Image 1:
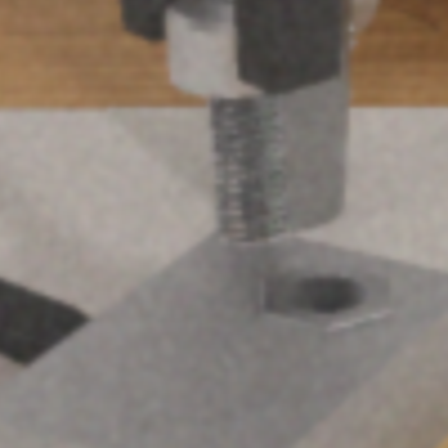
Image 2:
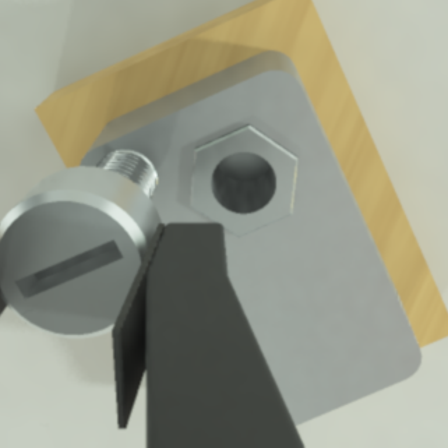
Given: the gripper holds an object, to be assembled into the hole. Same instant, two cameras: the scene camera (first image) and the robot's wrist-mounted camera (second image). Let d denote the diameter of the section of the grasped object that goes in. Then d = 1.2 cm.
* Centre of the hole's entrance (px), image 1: (326, 294)
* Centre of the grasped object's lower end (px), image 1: (253, 233)
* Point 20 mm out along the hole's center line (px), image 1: (324, 174)
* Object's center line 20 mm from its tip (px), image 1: (245, 115)
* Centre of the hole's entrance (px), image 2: (243, 183)
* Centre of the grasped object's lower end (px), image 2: (126, 178)
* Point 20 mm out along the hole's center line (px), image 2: (243, 223)
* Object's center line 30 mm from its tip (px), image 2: (85, 244)
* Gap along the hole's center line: 1.4 mm
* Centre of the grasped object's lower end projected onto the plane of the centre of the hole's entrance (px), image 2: (127, 176)
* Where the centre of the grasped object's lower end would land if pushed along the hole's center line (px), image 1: (253, 241)
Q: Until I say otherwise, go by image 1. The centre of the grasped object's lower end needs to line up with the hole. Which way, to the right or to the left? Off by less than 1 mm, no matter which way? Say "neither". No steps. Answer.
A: Right
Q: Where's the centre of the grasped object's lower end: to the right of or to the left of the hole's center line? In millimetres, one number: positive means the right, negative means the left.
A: -11.1
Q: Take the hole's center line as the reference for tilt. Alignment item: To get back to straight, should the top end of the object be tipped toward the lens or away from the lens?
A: The top end should be tipped 3° toward the lens.
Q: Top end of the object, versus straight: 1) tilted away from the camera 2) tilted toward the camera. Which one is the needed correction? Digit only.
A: 2
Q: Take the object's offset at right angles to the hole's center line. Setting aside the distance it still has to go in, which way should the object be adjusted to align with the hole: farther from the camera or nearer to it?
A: Nearer
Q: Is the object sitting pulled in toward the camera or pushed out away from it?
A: Pushed out away from the camera, 19.0 mm.
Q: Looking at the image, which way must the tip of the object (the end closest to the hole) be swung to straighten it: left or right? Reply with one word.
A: left
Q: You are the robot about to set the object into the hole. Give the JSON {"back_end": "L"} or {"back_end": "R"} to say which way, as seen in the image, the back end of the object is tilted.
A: {"back_end": "L"}
